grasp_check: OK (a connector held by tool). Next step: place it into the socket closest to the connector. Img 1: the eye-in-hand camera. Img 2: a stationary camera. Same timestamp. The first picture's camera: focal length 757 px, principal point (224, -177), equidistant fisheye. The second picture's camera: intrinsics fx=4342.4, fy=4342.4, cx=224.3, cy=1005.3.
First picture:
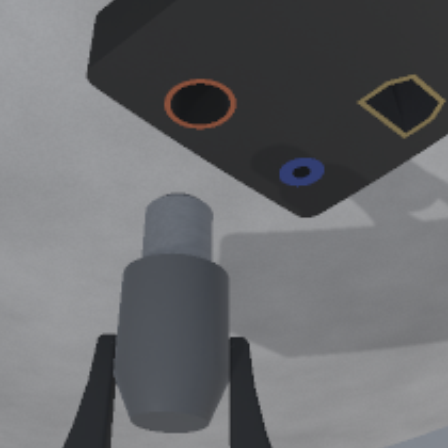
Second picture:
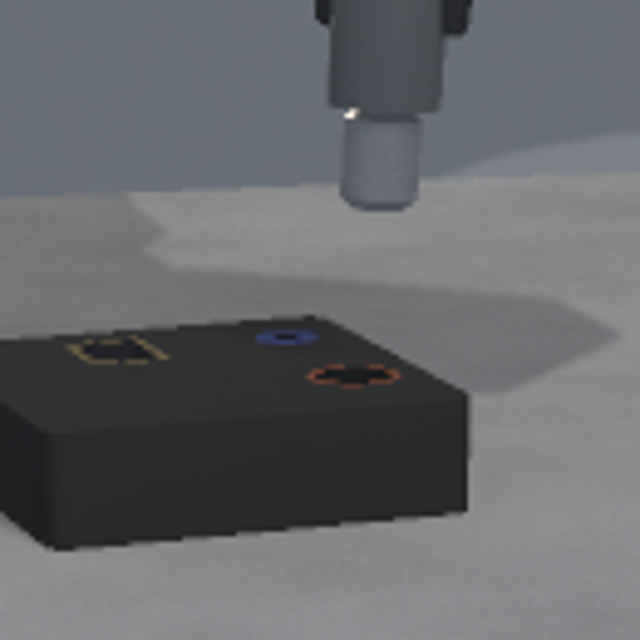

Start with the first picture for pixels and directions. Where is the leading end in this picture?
(179, 205)

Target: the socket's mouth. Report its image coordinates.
(200, 104)

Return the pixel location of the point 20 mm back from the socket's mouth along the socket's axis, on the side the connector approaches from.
(202, 187)

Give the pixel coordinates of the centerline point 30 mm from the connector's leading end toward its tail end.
(171, 373)

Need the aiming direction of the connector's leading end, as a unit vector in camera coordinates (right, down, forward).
[0.00, -0.46, 0.89]

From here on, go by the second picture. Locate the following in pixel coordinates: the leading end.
(377, 208)

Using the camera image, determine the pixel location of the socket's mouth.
(354, 375)

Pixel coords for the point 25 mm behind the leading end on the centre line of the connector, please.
(388, 25)

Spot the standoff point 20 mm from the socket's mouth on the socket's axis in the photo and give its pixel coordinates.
(353, 234)

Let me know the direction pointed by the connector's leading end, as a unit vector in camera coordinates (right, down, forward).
[-0.05, 0.95, 0.31]

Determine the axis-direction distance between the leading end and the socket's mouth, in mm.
24 mm

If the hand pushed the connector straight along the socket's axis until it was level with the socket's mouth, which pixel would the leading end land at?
(378, 377)

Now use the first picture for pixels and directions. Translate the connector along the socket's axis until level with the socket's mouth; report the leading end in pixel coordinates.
(179, 104)

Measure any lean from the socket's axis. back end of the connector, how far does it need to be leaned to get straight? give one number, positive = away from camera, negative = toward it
-3°

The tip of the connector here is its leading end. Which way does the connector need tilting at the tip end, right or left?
Left
